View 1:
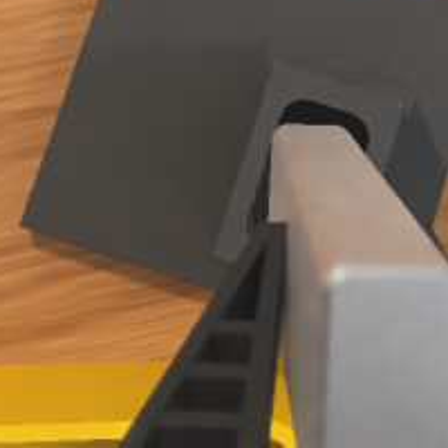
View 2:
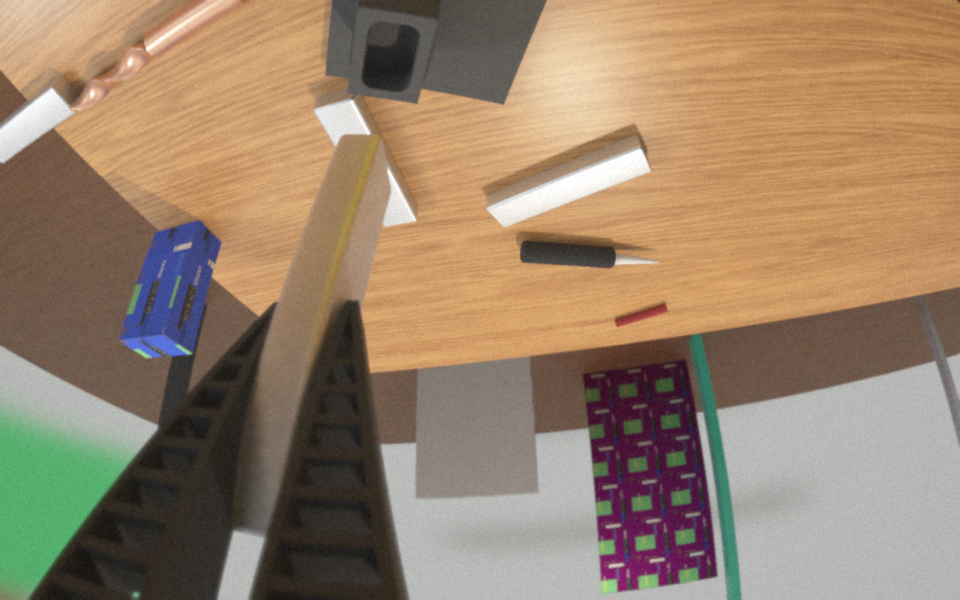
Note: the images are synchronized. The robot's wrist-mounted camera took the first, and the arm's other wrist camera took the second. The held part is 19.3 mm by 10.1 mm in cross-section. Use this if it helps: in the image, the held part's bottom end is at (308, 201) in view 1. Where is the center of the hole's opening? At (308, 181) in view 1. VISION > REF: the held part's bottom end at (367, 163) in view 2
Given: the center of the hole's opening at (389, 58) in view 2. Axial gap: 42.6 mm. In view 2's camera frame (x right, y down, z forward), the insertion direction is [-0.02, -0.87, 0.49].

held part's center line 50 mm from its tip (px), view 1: (344, 296)
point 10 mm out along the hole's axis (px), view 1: (305, 189)
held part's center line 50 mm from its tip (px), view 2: (309, 358)
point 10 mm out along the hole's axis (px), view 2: (385, 77)
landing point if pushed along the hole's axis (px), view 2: (386, 65)
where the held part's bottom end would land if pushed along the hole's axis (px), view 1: (317, 166)
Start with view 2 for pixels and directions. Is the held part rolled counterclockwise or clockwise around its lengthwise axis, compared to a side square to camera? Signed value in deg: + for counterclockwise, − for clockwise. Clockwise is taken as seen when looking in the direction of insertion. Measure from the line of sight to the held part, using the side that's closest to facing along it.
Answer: 23
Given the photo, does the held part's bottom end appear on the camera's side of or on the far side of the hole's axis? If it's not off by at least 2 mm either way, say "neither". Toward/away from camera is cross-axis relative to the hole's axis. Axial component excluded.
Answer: far side
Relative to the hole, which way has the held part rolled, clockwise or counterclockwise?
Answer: counterclockwise
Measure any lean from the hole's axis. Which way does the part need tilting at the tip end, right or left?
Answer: Left
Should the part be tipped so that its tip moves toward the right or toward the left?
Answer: Its tip should move toward the left.
